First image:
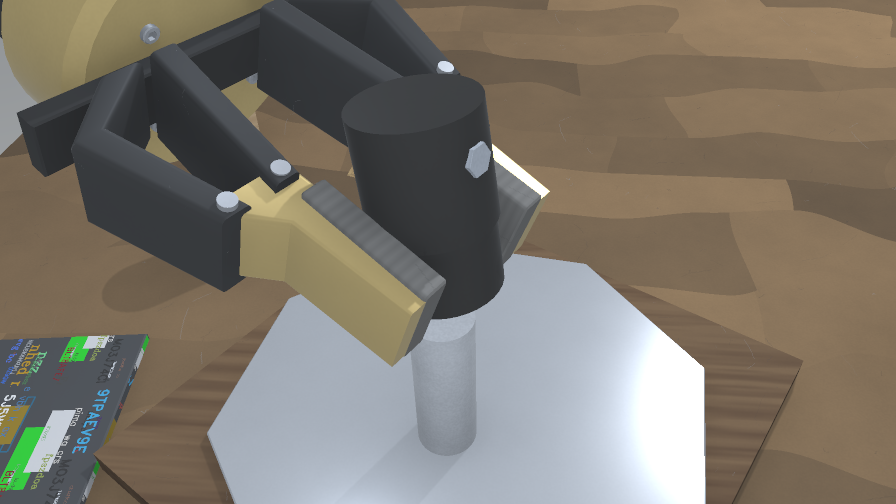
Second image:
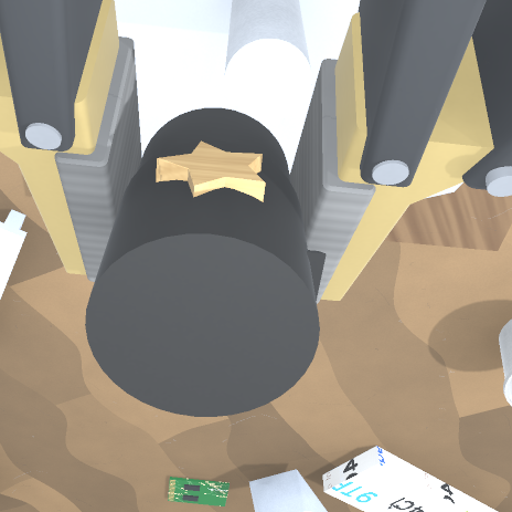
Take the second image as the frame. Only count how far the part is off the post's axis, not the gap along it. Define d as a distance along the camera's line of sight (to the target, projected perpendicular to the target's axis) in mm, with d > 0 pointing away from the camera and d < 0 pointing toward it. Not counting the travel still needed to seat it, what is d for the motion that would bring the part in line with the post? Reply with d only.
-9.4

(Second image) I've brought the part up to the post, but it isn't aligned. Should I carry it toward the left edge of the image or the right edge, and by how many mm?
The right edge, 10.8 mm

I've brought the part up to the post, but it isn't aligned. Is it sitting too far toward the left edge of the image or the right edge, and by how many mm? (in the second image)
The left edge, 10.8 mm

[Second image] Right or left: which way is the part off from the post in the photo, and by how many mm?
Left, 10.8 mm

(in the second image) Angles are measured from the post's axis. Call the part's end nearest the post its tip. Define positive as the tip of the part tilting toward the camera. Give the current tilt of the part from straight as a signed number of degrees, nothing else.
-8

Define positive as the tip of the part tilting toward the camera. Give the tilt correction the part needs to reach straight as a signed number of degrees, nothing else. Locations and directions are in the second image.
8
